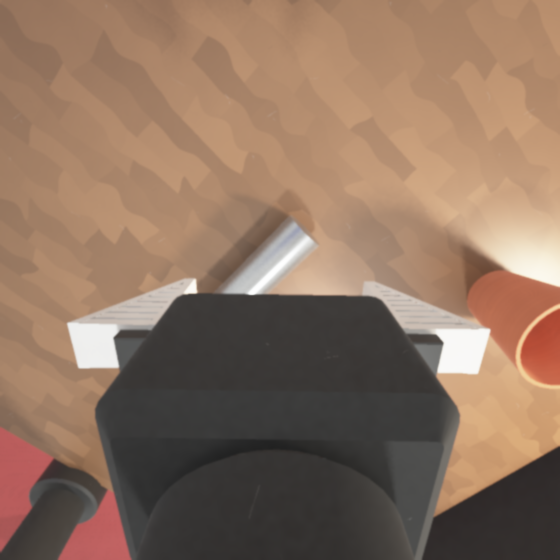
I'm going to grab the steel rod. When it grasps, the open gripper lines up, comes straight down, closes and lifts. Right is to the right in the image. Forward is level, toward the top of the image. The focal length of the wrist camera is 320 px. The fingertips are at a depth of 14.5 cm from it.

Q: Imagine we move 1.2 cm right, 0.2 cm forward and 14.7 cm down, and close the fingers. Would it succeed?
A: No.

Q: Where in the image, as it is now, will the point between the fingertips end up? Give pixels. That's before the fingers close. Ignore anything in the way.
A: (293, 224)
